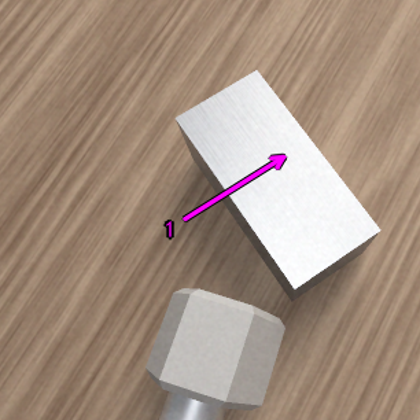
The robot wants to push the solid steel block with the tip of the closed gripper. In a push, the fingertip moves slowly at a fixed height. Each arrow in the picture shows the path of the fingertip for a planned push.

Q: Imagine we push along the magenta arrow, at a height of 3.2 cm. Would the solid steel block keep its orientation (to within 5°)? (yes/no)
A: no
